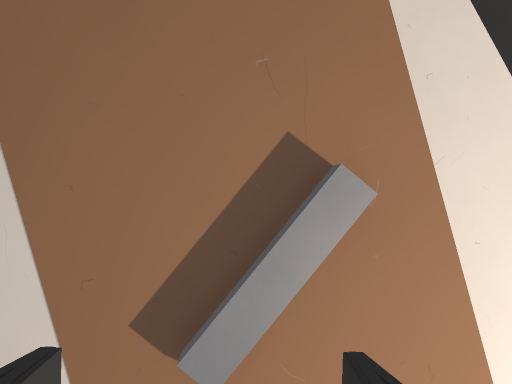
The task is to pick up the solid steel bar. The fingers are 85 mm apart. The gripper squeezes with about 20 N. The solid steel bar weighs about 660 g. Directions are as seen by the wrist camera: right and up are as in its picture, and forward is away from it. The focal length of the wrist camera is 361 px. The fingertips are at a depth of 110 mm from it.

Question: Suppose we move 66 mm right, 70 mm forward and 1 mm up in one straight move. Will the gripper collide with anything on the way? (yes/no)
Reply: no

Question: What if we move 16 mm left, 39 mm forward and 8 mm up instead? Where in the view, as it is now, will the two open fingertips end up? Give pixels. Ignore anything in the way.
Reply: [74, 300] and [281, 305]
